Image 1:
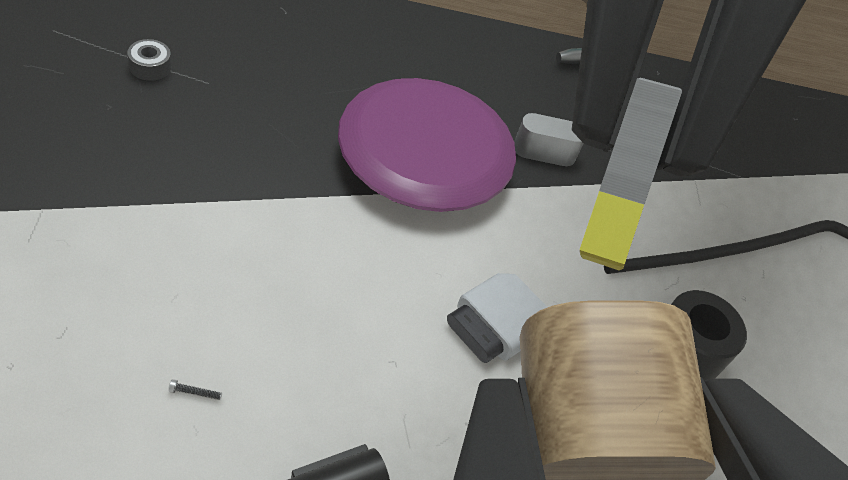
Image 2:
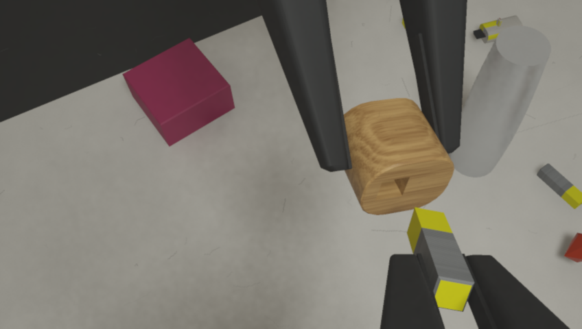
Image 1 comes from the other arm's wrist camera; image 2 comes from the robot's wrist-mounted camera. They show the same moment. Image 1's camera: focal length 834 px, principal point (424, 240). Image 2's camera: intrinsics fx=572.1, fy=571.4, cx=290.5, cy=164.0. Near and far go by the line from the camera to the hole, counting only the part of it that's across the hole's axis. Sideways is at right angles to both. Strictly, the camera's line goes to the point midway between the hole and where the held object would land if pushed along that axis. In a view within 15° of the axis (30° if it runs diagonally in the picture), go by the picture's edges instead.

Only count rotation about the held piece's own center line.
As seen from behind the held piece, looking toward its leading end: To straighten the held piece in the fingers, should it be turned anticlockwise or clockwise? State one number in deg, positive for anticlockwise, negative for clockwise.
+11

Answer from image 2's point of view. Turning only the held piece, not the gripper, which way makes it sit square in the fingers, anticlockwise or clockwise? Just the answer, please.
anticlockwise

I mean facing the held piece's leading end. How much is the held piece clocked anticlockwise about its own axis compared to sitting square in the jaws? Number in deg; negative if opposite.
+11

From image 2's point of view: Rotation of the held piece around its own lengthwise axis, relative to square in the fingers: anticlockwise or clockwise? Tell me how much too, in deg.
11° clockwise
